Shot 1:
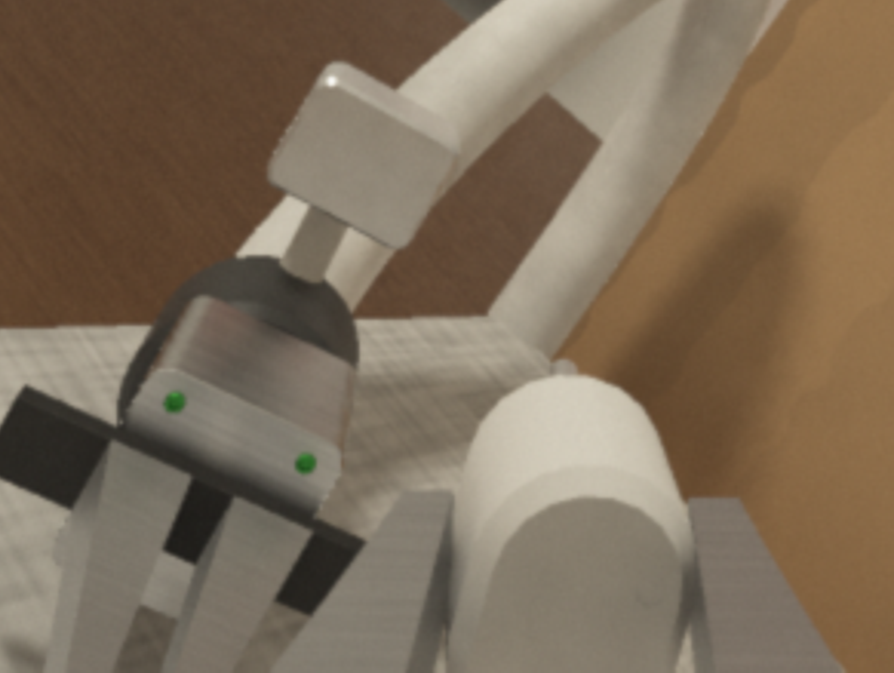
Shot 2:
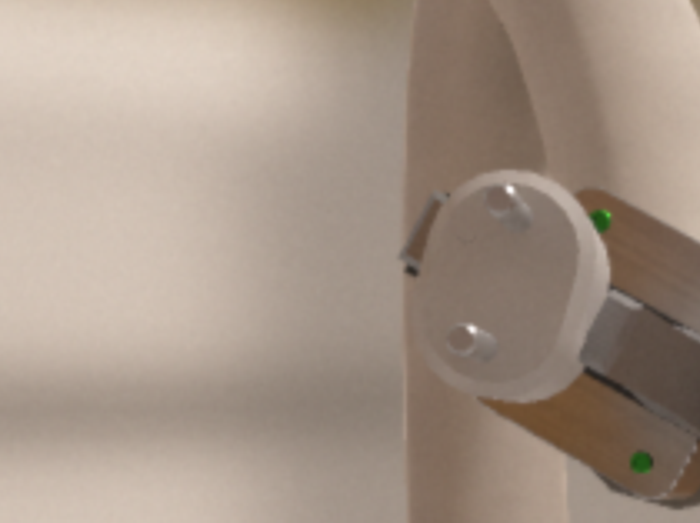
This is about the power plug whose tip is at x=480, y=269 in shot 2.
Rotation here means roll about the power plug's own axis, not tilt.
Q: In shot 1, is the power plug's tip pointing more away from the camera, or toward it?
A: away

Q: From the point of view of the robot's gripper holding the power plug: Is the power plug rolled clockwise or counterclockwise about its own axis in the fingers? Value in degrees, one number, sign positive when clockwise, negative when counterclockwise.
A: 14

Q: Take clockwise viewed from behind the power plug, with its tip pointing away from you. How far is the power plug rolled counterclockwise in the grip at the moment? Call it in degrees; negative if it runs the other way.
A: -14

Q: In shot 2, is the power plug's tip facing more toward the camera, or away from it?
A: toward

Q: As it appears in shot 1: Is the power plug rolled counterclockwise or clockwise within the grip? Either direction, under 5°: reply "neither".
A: clockwise
